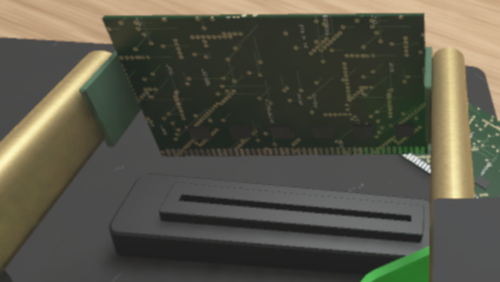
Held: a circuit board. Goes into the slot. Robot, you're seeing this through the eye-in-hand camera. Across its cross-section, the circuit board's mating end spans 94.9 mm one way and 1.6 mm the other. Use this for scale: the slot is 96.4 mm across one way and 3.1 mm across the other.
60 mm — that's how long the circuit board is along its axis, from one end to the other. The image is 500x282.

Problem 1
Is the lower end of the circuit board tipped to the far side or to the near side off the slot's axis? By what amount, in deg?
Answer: 3 degrees to the near side
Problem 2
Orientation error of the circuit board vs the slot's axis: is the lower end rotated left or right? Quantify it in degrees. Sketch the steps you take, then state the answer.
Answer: Lower end at [296, 154]
50 mm back along its center line: [270, 42]
If it were straight, that would be at [299, 45]
The difference has a component of 29.7 px left
At about 3.44 px/mm, that's 29.7 / 3.44 = 8.6 mm
Its back end leans asin(8.6 / 50) = 10° that way, so its lower end points right
Final answer: 10 degrees right
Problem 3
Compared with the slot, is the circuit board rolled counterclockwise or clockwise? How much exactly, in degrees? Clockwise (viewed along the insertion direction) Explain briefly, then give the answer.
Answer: Across its lower end, its midline runs from [170, 155] to [421, 152]
Matched to the slot, that would run from [169, 156] to [421, 151]
So it's rolled about 1° clockwise
Final answer: 1 degree clockwise
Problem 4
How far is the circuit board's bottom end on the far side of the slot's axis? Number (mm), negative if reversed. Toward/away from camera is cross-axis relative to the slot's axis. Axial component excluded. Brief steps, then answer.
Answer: Lower end at [296, 154], slot at [298, 208]
Gap along the axis ≈ 45.6 mm
Pushed straight in, it lands at [293, 228]
Its miss has a component of 19.9 px to the near side
Scale that way ≈ 2.25 px/mm
Offset = 19.9 / 2.25 = 8.8 mm
Final answer: -8.8
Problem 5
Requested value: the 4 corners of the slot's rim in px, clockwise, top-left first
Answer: [184, 194], [409, 215], [408, 221], [180, 201]
